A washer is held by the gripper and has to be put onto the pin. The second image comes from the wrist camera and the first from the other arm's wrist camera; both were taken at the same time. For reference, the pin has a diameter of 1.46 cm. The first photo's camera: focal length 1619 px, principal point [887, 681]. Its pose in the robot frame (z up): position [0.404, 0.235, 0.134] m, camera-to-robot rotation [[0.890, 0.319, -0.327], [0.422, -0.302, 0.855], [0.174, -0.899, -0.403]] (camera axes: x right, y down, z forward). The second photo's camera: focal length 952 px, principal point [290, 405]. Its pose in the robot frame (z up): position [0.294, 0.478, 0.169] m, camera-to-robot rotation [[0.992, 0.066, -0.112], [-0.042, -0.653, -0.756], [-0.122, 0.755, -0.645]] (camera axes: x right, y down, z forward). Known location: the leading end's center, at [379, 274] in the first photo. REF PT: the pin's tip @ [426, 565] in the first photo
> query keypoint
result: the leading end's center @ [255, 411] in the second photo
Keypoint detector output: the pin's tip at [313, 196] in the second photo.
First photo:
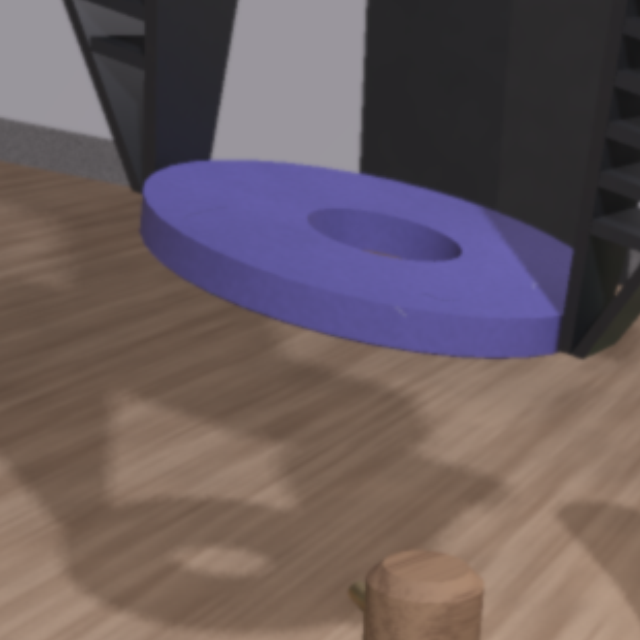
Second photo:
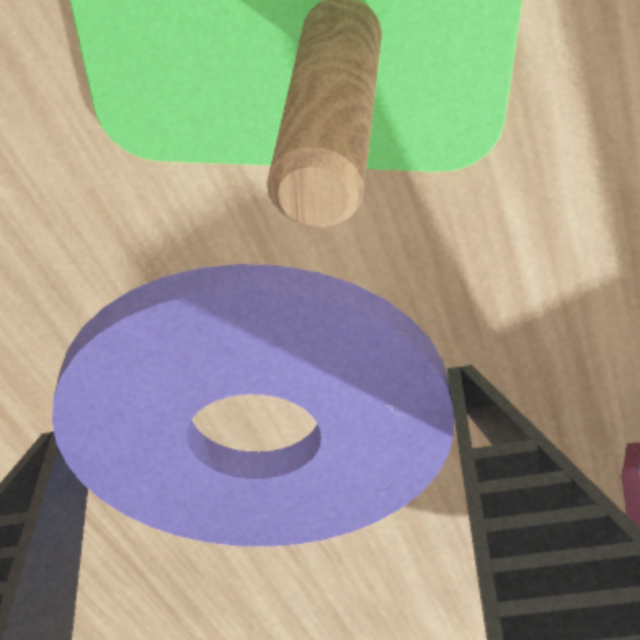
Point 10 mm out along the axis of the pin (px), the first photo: [431, 491]
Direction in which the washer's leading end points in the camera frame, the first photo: [-0.28, 0.85, 0.44]
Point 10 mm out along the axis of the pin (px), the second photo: [306, 239]
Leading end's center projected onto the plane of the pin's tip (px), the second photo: [289, 231]
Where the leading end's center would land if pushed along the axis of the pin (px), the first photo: [365, 569]

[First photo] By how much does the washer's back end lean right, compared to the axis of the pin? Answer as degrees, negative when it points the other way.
6

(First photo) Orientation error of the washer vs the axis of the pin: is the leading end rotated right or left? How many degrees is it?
Left, 6 deg

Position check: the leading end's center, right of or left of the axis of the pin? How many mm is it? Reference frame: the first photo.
Left, 7 mm

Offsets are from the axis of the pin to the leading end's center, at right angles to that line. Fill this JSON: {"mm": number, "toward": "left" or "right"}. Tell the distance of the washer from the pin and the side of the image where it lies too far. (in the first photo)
{"mm": 7, "toward": "left"}

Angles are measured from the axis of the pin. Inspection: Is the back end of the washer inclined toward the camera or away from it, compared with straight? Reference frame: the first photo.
The back end is inclined 4° toward the camera.

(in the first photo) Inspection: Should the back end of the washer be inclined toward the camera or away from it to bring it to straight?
The back end should be inclined 4° away from the camera.

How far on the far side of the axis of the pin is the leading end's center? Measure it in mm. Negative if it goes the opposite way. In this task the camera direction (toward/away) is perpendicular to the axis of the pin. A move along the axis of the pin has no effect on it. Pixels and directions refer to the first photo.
-3

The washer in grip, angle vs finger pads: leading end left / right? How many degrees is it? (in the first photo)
0 deg
